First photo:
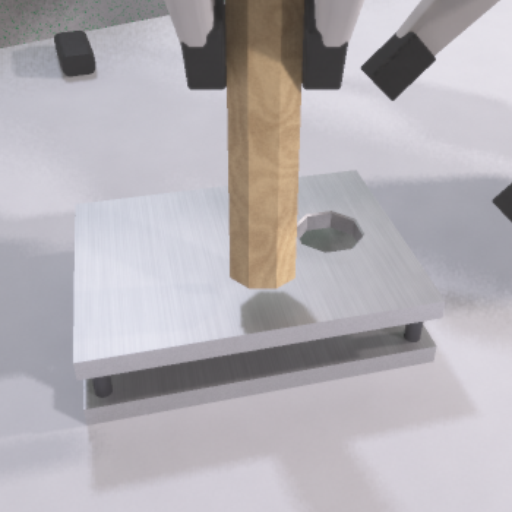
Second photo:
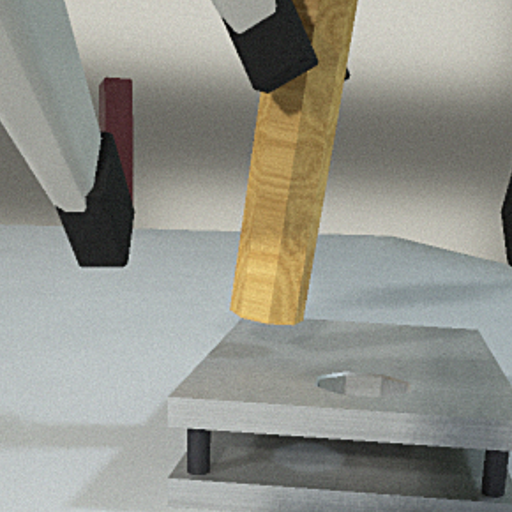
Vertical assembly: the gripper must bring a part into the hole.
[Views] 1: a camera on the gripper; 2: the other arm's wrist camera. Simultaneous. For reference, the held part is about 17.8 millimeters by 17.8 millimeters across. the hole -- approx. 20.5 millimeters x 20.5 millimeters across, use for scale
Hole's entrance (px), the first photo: (328, 230)
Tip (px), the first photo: (262, 270)
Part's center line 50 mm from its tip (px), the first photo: (264, 97)
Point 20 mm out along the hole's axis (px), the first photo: (332, 178)
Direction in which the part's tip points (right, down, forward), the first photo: [-0.01, 0.90, 0.43]
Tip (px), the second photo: (266, 315)
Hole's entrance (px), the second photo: (362, 384)
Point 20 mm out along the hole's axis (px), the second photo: (368, 297)
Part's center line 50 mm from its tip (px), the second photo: (298, 114)
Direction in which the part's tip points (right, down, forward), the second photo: [-0.17, 0.93, 0.31]
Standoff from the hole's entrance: 9.5 mm
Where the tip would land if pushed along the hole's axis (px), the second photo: (265, 351)
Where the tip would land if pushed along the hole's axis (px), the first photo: (262, 296)
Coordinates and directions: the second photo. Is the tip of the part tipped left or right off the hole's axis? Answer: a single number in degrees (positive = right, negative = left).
-7
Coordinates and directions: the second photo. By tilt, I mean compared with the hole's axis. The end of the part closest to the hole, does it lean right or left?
It leans left.
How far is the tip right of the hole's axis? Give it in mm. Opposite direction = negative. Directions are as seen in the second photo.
-24.3
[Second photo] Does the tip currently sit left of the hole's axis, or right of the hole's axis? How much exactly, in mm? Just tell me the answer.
Left, 24.3 mm
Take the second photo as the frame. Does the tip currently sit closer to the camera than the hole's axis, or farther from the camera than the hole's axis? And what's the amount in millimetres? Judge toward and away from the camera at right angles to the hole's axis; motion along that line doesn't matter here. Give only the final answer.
Farther, 30.0 mm
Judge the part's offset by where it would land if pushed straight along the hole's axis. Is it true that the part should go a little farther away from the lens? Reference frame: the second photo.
No
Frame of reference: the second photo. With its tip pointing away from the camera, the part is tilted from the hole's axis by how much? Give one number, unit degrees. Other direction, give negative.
3
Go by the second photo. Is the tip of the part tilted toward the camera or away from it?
away
